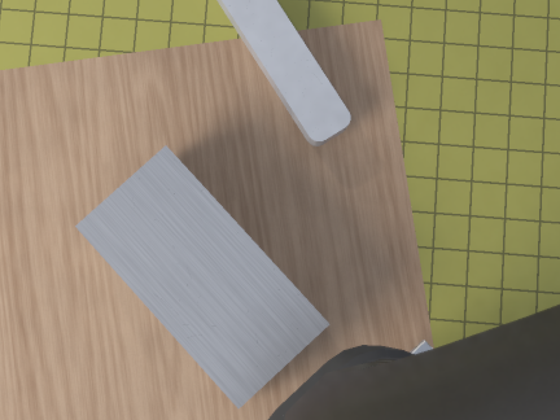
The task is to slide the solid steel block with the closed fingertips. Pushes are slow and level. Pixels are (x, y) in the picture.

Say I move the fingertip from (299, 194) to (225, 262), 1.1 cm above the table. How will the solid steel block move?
It slides along with almost no turn.
